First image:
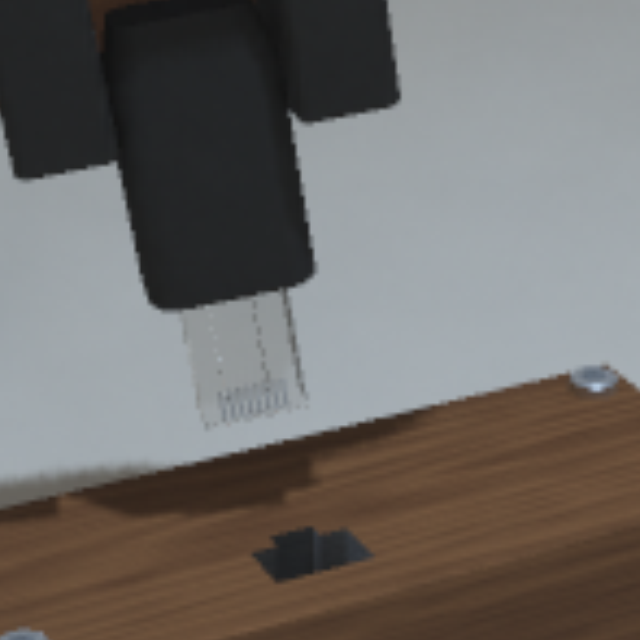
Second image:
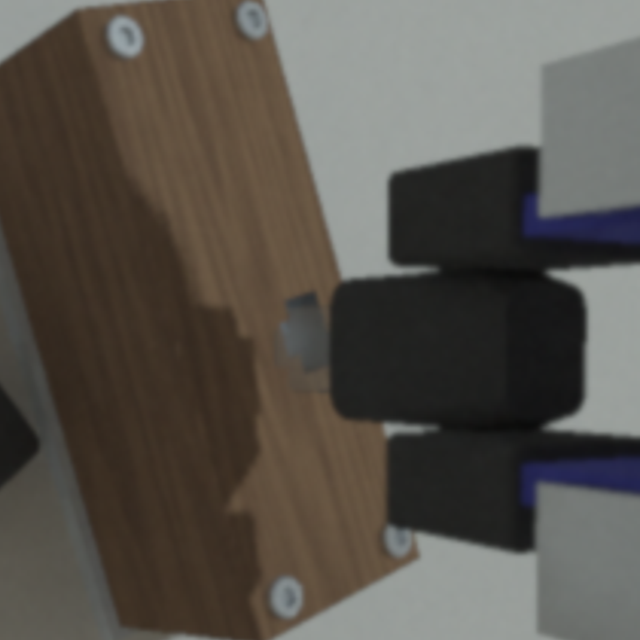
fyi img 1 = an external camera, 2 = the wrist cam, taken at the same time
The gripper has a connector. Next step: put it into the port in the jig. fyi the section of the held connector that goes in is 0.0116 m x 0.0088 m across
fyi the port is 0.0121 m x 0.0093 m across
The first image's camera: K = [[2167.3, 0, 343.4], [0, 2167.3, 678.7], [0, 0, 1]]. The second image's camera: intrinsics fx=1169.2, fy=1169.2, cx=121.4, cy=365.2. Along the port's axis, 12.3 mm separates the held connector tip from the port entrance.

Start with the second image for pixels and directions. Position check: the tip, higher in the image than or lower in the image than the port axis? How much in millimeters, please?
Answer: Lower, 2 mm

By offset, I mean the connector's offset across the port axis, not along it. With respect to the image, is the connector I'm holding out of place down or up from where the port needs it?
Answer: down
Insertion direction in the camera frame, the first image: [0.00, 0.82, 0.57]
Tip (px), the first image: (253, 408)
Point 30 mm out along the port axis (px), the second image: (462, 301)

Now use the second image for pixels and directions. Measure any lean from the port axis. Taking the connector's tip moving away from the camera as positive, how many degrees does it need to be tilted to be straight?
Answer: -9°

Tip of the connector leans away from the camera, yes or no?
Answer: Yes
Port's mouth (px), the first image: (312, 555)
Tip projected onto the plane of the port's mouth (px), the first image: (256, 503)
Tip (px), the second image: (306, 349)

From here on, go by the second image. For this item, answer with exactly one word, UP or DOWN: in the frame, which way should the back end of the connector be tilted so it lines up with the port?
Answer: UP

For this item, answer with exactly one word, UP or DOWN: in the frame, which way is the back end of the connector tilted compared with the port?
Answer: DOWN

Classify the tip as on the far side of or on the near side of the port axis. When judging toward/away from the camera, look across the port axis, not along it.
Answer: Near side

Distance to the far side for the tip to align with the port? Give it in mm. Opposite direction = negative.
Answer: 13
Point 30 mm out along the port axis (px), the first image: (308, 307)

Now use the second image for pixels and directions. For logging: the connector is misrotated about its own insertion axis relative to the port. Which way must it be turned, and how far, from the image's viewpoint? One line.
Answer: counterclockwise 16 degrees

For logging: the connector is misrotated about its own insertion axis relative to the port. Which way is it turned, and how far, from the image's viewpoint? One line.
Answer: clockwise 16 degrees
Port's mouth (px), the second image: (310, 332)
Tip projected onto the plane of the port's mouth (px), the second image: (250, 359)

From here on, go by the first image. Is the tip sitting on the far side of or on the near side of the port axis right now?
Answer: Far side
